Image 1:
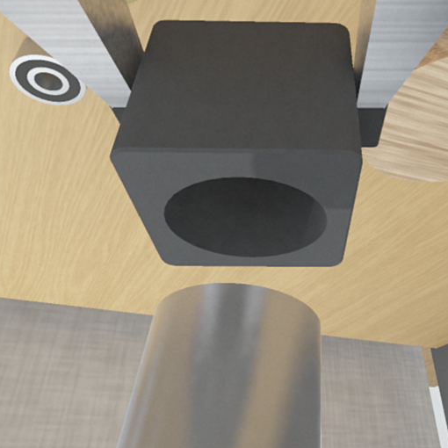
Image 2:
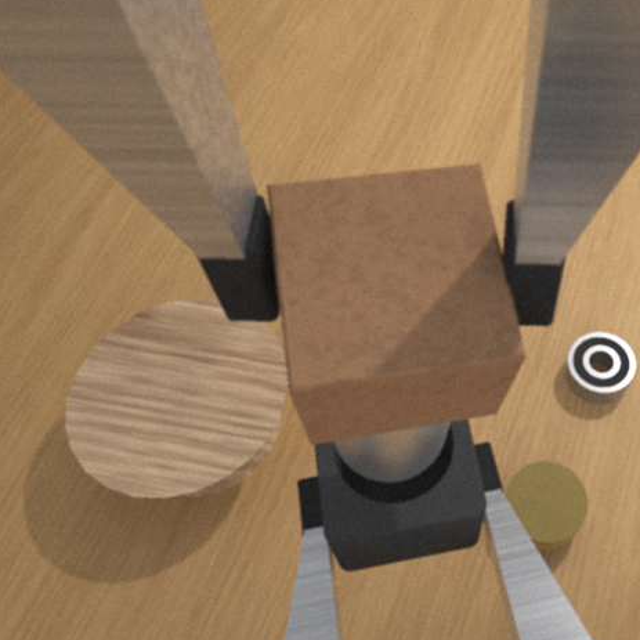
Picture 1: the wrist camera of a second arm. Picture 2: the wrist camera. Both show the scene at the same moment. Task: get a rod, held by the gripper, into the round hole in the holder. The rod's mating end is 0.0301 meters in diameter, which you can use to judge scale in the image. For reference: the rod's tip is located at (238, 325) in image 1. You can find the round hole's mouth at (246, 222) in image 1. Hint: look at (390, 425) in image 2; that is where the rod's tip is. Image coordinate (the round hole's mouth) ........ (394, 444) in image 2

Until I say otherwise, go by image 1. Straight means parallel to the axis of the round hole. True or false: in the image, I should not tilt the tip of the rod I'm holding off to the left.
False
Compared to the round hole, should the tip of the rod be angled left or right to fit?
Left.
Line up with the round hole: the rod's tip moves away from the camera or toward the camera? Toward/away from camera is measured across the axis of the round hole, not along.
Away
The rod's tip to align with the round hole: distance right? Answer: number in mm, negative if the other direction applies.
-0.1
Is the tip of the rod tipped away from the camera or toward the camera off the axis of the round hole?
Away
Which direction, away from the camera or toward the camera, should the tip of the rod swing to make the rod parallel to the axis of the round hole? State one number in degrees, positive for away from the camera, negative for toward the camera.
-7.6
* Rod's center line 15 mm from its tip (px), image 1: (225, 418)
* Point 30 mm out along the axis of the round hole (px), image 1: (233, 373)
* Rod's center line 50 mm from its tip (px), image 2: (391, 361)
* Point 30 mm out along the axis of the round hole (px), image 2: (388, 402)
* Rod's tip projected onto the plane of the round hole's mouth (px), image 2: (393, 454)
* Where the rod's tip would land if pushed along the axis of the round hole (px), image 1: (248, 215)
